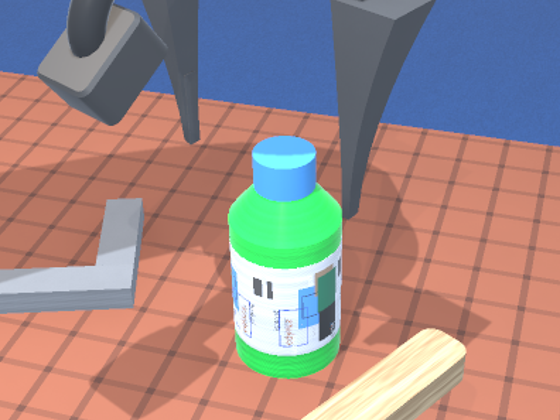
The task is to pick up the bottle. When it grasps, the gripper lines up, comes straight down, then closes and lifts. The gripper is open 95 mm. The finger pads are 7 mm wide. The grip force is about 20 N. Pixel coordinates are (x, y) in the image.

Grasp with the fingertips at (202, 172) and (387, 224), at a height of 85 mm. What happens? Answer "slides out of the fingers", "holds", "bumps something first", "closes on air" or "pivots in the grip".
holds
